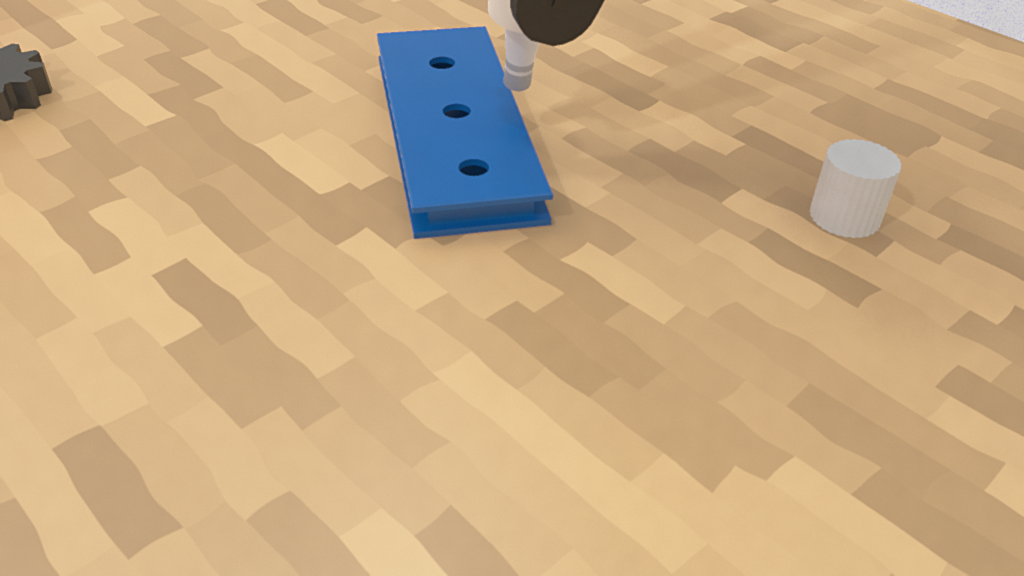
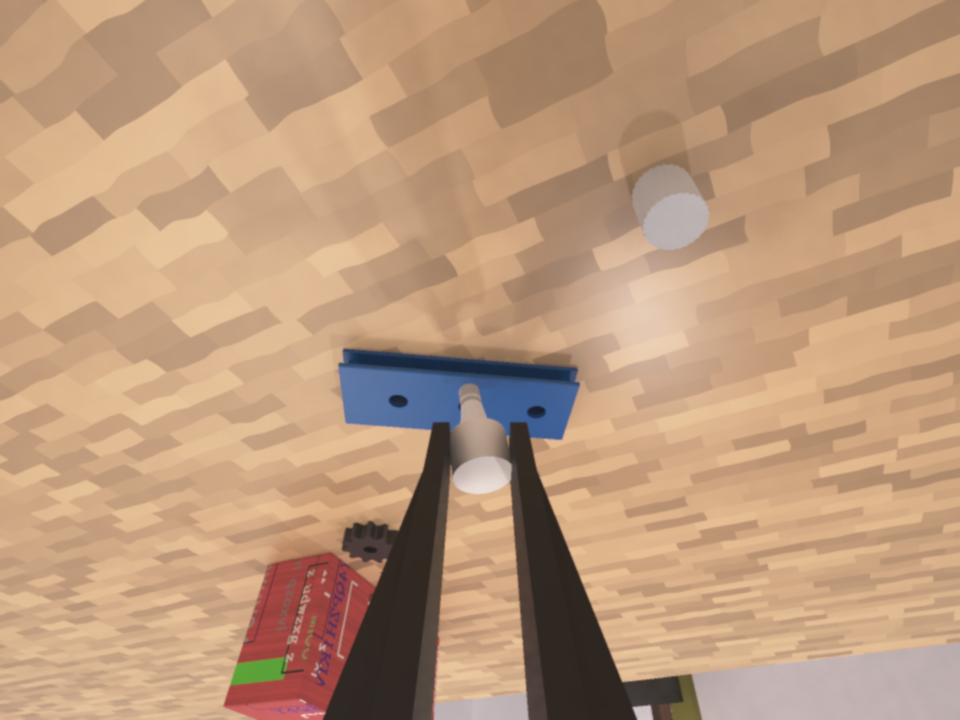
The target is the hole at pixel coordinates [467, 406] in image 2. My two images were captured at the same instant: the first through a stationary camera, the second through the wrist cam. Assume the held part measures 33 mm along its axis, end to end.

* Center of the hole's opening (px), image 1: [456, 110]
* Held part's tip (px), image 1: [517, 83]
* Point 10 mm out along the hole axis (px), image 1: [456, 71]
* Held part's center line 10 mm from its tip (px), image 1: [521, 46]
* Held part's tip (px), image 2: [468, 390]
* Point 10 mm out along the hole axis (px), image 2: [466, 429]
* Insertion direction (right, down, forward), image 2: [0.02, -0.69, 0.72]
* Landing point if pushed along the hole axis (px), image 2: [469, 377]
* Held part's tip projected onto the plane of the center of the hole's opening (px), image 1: [516, 104]
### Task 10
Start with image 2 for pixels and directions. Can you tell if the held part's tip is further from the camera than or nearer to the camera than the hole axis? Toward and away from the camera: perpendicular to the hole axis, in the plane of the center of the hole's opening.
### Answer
Nearer
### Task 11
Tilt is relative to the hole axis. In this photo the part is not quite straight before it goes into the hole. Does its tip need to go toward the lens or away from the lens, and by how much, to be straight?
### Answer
Toward the lens, 2°
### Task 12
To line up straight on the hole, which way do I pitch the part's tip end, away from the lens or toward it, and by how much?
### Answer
Toward the lens, 2°
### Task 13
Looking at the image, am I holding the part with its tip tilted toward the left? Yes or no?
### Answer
Yes
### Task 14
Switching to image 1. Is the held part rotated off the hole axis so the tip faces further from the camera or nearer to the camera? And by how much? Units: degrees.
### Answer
9° further
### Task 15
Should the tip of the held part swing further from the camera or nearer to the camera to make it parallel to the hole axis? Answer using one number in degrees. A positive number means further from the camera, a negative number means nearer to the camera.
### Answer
-9
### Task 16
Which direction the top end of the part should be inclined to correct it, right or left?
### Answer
It should be inclined to the left.
